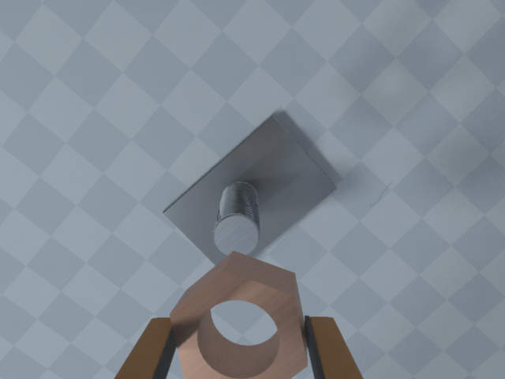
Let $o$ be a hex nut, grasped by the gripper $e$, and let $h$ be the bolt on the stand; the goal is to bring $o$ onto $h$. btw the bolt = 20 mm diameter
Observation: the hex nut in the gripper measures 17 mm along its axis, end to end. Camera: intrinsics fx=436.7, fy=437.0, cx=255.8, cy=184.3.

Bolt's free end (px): (236, 236)
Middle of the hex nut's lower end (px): (246, 311)
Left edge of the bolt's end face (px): (214, 235)
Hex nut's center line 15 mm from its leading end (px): (239, 336)
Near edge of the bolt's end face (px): (237, 216)
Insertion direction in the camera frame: [0.00, -0.27, 0.96]
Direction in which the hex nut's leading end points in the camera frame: [0.10, -0.14, 0.99]
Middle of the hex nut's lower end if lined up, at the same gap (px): (228, 310)
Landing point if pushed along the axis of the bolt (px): (249, 237)
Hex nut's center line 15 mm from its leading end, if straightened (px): (245, 343)

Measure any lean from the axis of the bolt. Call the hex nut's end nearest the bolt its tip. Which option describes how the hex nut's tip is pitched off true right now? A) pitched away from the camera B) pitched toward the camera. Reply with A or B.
A

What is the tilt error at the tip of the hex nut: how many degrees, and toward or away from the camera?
7° away from the camera

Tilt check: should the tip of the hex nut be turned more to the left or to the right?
left

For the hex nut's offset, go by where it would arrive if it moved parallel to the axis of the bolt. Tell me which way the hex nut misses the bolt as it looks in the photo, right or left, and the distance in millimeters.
Right, 5 millimeters
